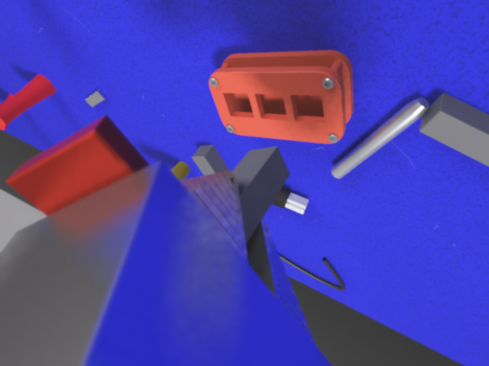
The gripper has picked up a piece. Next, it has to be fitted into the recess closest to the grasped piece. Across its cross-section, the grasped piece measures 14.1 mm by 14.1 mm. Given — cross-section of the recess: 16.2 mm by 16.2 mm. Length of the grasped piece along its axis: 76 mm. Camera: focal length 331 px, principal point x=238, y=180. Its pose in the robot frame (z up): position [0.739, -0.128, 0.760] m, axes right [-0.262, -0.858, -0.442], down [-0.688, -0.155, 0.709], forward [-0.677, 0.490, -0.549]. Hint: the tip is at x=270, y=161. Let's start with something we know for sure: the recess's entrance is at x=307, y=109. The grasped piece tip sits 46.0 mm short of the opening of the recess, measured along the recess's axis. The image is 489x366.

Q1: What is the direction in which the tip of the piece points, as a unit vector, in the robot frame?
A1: [-0.14, 0.00, -0.99]
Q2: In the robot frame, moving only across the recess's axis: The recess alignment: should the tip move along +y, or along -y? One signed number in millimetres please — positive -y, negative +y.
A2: -0.1
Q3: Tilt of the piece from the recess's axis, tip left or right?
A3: right
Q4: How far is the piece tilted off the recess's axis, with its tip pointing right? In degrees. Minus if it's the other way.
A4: 4
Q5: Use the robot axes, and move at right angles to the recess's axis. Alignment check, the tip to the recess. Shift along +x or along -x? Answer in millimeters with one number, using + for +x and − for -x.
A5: -6.1
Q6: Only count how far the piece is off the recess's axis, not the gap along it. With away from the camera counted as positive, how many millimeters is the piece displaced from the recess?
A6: -5.3 mm
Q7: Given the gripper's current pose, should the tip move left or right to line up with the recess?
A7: right
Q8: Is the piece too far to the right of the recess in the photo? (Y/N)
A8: N
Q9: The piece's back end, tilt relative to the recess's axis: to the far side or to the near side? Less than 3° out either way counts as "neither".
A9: near side
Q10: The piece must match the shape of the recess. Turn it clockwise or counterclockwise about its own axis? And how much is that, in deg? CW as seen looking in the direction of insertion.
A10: 16° clockwise
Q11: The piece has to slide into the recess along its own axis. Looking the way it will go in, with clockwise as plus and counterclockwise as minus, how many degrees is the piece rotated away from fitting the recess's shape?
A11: -16°
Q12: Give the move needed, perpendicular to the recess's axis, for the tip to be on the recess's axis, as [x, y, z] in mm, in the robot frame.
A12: [-6.1, 0.1, 0.0]
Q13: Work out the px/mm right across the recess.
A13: 2.0
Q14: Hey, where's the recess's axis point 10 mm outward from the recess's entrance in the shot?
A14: x=300, y=121
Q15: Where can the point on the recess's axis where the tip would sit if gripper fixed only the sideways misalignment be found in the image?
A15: x=272, y=171
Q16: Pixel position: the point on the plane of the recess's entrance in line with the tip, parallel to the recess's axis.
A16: x=306, y=98
